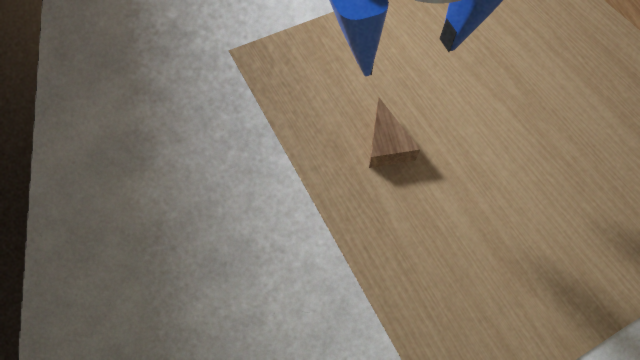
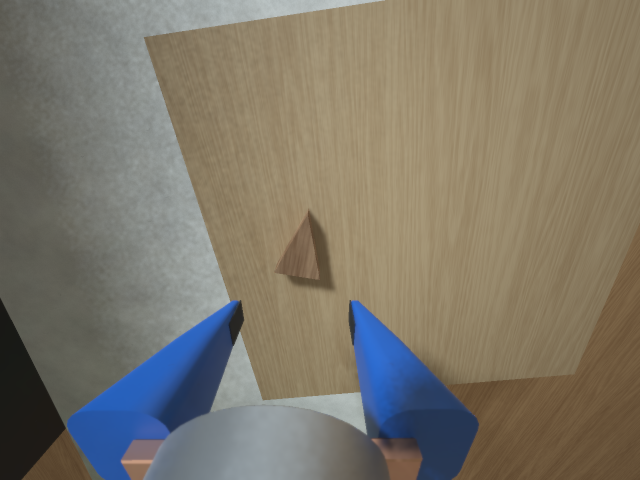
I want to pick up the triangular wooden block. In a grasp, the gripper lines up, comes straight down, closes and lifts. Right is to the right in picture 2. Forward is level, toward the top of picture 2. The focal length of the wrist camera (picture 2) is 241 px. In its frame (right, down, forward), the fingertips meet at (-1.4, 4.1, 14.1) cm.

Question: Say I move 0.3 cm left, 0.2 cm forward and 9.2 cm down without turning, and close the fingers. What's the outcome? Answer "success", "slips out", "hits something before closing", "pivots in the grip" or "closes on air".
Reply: success

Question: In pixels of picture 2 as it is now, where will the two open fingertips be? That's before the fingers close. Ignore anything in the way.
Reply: (267, 242) and (334, 242)

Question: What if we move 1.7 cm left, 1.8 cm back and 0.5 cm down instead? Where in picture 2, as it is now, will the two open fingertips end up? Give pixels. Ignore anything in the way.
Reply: (222, 327) and (320, 327)

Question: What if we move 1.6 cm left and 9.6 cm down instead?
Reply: (255, 242) and (320, 242)
